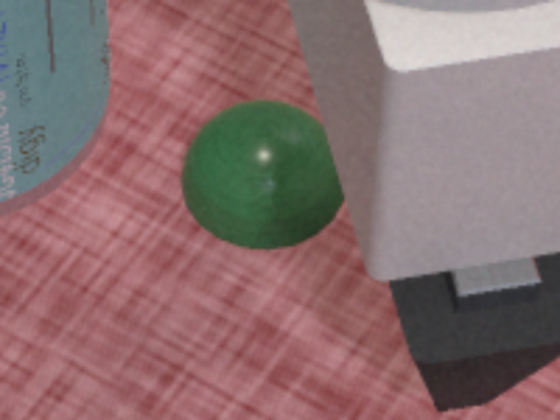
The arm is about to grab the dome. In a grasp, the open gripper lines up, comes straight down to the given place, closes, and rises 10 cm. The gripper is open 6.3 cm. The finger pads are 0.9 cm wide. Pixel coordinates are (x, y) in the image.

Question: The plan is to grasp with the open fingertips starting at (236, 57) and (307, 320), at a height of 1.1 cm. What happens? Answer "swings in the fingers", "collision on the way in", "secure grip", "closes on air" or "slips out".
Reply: slips out
